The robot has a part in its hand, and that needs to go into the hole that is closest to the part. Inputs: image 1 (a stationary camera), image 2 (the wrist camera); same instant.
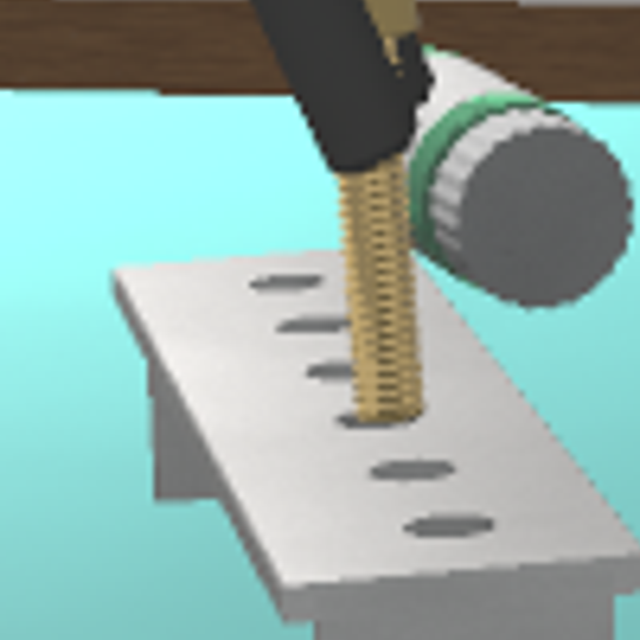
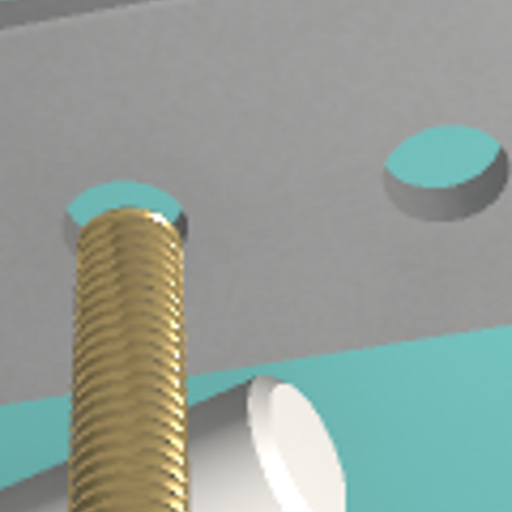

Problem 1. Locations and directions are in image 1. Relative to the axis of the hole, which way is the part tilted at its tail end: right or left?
Left
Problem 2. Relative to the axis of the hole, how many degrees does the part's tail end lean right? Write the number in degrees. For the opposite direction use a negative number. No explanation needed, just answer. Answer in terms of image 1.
-2.1
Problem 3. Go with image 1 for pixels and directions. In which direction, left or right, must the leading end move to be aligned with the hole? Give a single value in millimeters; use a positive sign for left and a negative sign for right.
1.4
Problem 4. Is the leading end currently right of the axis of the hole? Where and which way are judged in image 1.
Yes
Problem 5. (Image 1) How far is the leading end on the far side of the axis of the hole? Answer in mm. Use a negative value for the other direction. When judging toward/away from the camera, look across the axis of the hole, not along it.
0.2
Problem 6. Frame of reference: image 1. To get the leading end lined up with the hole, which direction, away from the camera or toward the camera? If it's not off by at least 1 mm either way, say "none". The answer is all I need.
none
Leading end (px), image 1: [390, 414]
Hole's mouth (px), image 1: [377, 418]
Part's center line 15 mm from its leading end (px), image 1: [379, 278]
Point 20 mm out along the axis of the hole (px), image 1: [369, 235]
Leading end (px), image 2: [129, 244]
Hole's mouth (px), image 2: [124, 228]
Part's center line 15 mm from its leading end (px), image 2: [129, 391]
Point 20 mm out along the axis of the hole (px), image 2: [124, 436]
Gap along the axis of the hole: 0.3 mm
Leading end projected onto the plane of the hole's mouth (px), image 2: [129, 242]
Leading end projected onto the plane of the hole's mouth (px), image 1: [390, 417]
